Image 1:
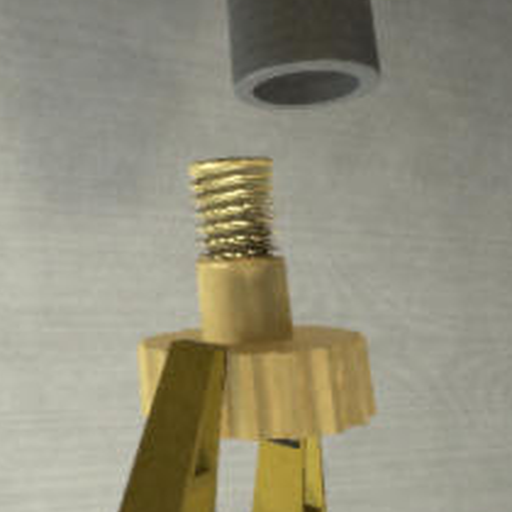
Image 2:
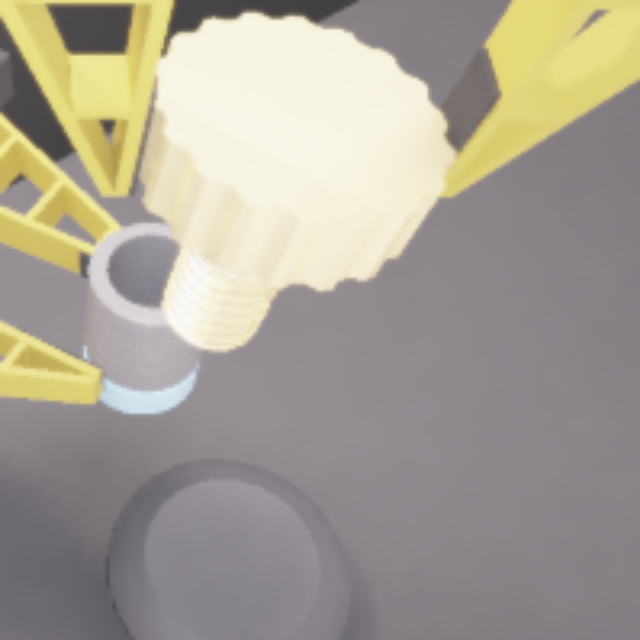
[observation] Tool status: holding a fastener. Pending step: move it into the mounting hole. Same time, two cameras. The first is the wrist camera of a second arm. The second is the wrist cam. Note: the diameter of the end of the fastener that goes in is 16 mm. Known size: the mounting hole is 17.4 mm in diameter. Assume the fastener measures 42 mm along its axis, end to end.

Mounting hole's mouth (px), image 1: (305,88)
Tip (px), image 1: (230,162)
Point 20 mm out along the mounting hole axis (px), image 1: (317,207)
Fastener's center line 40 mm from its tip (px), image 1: (253,396)
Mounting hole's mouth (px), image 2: (154,270)
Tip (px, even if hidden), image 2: (209,312)
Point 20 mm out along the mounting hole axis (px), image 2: (167,191)
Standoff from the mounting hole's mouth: 9.3 mm
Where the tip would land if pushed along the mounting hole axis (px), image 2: (200,345)
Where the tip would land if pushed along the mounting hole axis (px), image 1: (227,114)
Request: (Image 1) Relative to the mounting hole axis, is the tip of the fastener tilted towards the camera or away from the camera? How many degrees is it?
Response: Towards, 7 degrees
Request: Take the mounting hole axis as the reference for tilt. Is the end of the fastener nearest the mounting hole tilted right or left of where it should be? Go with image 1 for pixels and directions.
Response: left
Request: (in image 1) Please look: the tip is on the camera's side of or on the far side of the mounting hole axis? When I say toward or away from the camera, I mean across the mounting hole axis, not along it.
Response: Far side
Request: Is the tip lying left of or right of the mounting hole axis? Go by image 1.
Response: Left
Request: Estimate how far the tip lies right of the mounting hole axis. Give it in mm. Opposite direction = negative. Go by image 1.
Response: -13.8
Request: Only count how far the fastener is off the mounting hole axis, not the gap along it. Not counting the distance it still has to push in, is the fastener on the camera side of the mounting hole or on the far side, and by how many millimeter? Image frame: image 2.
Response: On the camera side, 14.3 mm.
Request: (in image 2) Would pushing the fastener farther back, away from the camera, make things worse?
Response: No
